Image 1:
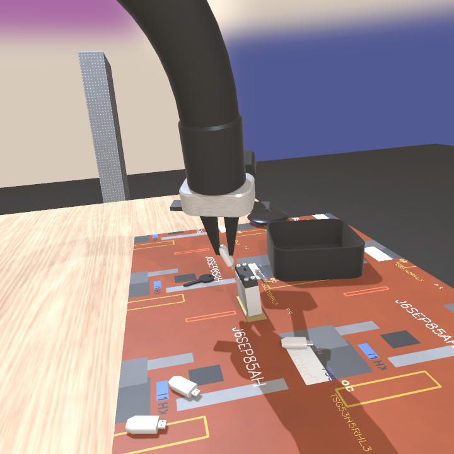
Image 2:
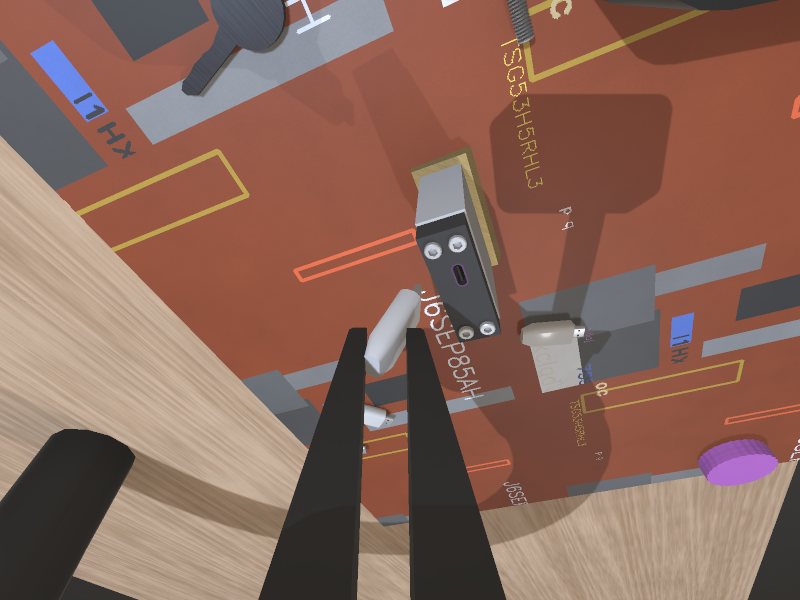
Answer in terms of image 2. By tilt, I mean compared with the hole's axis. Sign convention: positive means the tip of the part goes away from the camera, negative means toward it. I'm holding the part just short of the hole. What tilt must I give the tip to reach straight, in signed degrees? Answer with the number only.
2
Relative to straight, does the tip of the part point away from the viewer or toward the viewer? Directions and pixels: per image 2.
toward
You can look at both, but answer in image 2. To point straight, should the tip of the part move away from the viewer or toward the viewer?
away
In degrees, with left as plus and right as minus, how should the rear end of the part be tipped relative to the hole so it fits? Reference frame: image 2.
-20°
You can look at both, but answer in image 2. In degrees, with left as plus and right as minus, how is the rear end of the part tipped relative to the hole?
+20°
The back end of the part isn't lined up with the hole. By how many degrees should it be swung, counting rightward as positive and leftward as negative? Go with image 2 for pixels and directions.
+20°
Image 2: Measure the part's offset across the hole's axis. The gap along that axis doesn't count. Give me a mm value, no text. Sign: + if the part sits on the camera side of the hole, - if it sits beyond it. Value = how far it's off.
-3.7
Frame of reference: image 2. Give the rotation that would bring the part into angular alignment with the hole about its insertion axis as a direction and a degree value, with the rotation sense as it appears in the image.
anticlockwise 24 deg
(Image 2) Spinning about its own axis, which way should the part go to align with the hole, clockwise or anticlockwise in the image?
It should go anticlockwise.
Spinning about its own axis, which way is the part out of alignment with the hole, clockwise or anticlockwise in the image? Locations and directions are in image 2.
It's out clockwise.
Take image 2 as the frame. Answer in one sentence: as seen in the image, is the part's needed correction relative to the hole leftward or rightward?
Its needed correction is rightward.
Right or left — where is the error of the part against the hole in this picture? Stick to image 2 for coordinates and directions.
Left
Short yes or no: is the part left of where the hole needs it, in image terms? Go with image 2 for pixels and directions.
Yes
